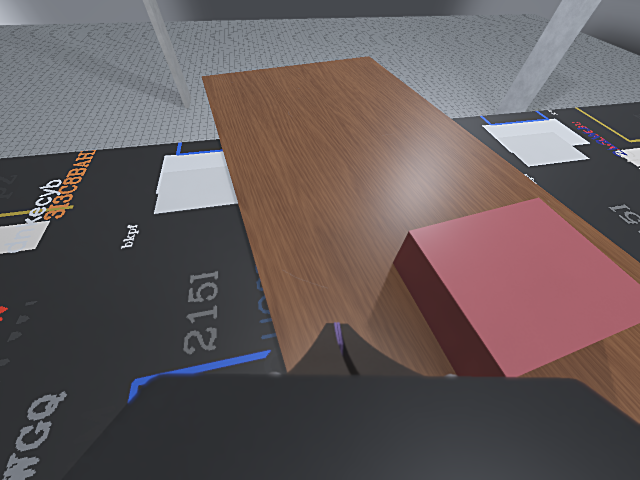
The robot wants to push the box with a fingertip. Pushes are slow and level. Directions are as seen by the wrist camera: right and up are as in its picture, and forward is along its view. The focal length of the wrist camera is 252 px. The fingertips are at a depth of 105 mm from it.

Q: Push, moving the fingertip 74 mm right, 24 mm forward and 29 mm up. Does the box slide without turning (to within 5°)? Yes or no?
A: No

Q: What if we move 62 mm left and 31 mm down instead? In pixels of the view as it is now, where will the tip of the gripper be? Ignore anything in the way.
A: [186, 405]

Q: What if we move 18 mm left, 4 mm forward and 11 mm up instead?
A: [293, 301]

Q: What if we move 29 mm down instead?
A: [336, 398]

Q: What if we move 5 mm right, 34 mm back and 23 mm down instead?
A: [363, 453]
